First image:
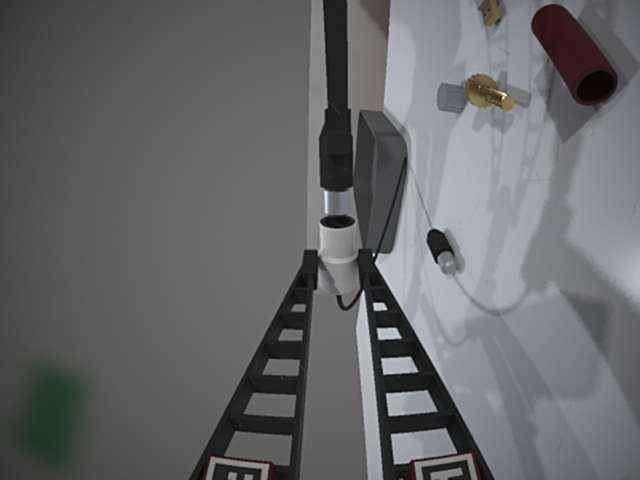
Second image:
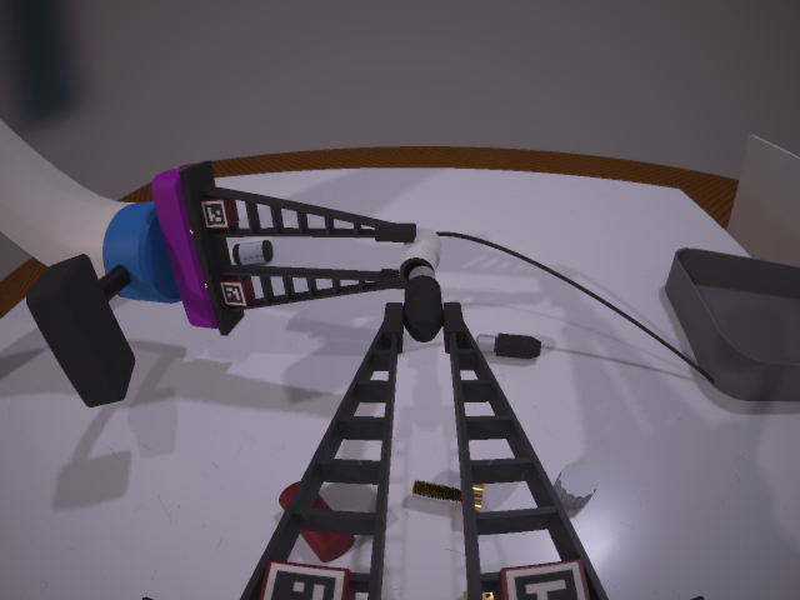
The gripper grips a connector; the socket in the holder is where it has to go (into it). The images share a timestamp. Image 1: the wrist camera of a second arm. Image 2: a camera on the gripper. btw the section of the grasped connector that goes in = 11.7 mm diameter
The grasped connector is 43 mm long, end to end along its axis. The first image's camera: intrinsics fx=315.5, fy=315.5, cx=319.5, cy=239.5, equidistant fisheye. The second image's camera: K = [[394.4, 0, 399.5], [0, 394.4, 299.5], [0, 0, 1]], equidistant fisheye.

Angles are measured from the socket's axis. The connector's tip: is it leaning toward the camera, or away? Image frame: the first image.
toward
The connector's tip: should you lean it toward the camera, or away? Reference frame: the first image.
away
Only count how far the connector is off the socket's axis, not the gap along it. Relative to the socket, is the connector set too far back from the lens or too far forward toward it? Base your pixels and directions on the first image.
Too far back from the lens, 2.8 mm.
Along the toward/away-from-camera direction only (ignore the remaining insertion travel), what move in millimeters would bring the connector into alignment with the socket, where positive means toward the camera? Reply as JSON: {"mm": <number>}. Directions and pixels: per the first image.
{"mm": 2.8}
